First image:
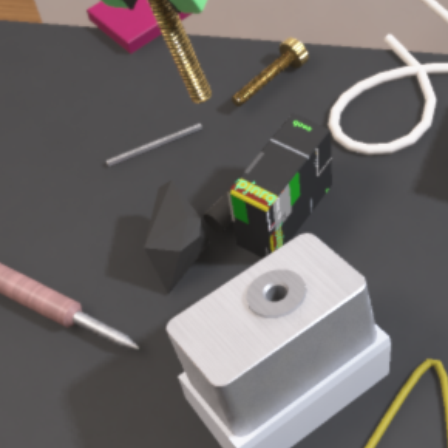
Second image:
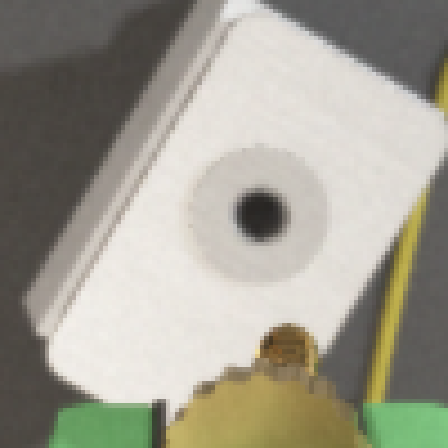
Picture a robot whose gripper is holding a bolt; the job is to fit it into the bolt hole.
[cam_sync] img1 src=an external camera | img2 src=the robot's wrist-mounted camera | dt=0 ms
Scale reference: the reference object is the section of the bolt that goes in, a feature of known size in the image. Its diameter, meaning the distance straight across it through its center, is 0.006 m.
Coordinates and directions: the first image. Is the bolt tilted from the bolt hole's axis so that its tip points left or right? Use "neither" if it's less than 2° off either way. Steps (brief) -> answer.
Tip at (202, 97)
30 mm back along its center line: (160, 2)
If it were straight, that would be at (171, 2)
The difference has a component of 10.4 px left
At about 3.98 px/mm, that's 10.4 / 3.98 = 2.6 mm
Its rear end leans asin(2.6 / 30) = 5° that way, so its tip points right
Answer: right
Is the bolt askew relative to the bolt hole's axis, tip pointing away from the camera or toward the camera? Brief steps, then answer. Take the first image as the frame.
If it were straight, the bolt would be seen about 56° from end-on
It's seen about 60° from end-on
Its rear end leans 60 - 56 = 4° away from the camera, so its tip points toward the camera
Answer: toward
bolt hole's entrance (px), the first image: (275, 291)
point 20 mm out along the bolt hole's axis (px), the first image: (262, 250)
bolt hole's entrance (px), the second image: (260, 216)
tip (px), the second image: (288, 352)
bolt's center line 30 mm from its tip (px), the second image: (271, 433)
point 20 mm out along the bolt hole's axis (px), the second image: (268, 233)
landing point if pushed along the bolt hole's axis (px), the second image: (249, 238)
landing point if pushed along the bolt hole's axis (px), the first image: (267, 297)
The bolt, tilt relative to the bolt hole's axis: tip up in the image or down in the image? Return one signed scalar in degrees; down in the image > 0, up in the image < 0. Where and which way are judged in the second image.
0
